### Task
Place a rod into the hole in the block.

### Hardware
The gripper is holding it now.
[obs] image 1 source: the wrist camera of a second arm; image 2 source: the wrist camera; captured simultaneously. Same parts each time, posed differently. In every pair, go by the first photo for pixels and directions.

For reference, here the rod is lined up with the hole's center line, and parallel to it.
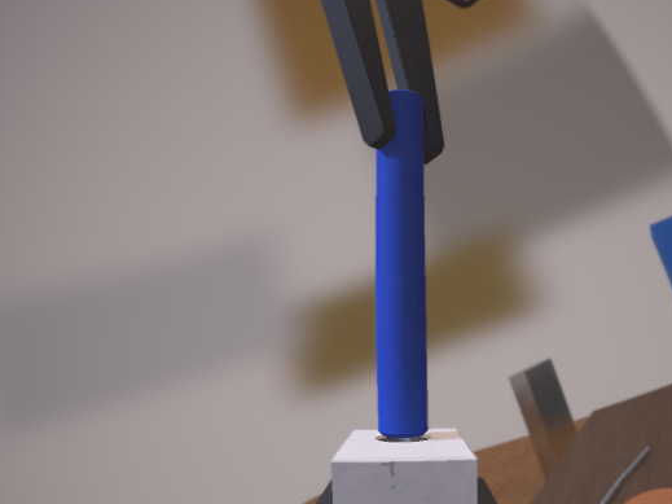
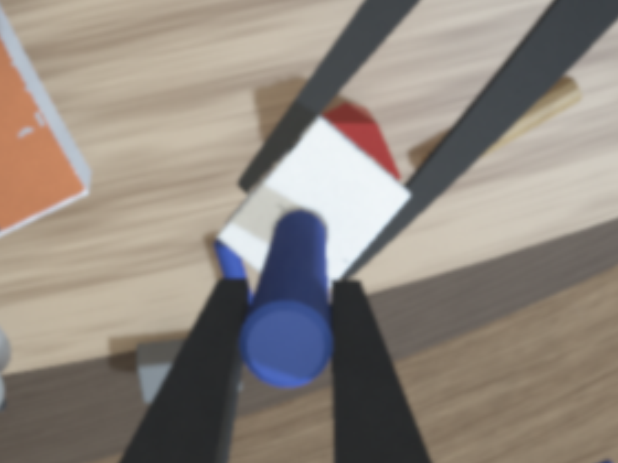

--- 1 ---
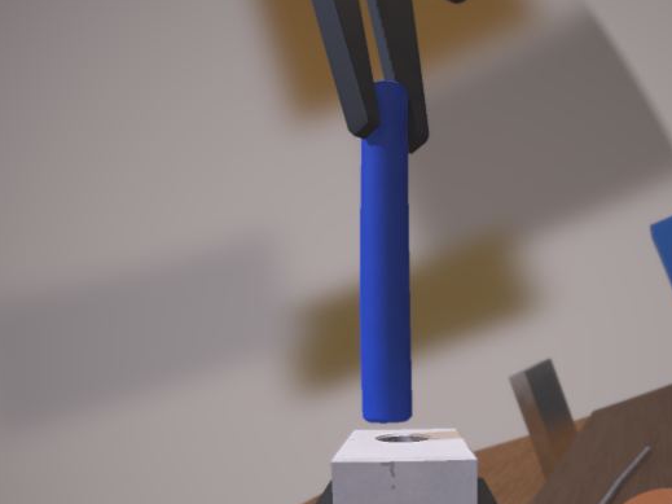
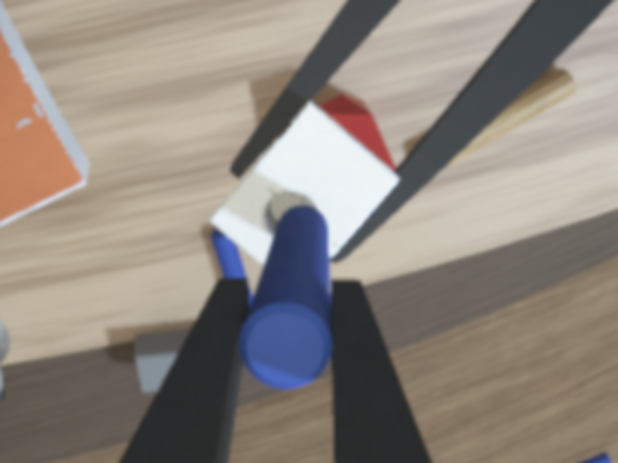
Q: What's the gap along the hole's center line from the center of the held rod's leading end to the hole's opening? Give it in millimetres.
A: 3.1 mm

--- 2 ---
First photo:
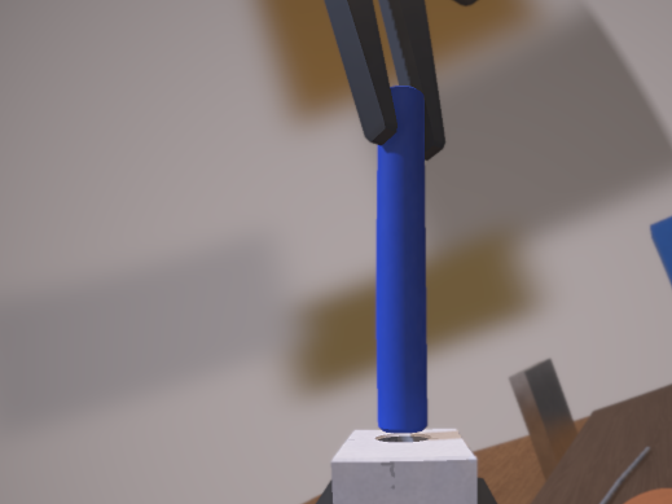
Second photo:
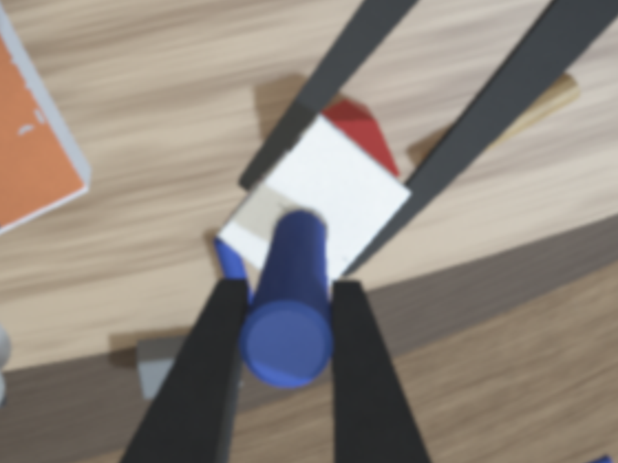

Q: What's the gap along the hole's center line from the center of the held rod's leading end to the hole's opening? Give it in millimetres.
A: 1.3 mm

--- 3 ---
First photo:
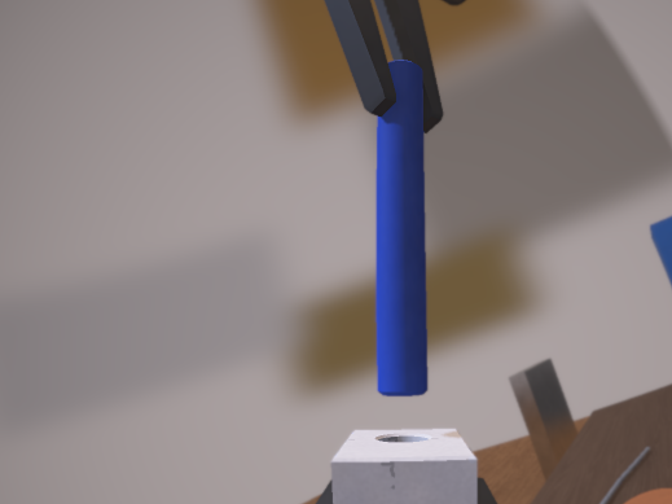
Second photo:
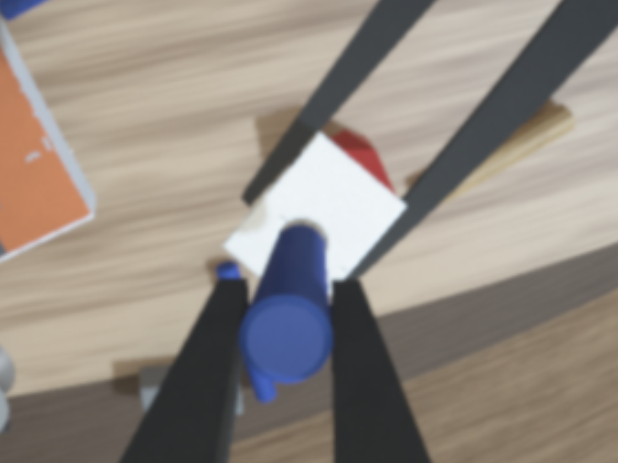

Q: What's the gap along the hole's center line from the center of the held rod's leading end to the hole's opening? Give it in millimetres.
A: 7.6 mm
